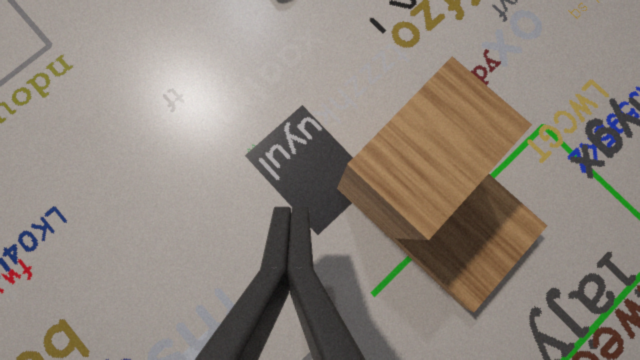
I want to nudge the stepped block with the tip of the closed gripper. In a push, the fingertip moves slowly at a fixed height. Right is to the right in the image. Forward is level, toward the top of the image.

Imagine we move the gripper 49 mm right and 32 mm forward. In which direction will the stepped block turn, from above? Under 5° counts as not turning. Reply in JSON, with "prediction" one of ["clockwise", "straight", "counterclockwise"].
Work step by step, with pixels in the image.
The push goes from (292, 221) to (414, 143).
In the image, it goes mostly right.
The center of mass is at (427, 179). Projected to the push's height, it's at (437, 174).
The push's line passes above the center of mass.
Pushing right, above the center of mass, turns it clockwise.
Answer: {"prediction": "clockwise"}

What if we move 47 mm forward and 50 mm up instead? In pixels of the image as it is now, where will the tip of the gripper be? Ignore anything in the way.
(280, 39)

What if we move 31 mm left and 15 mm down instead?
(224, 222)
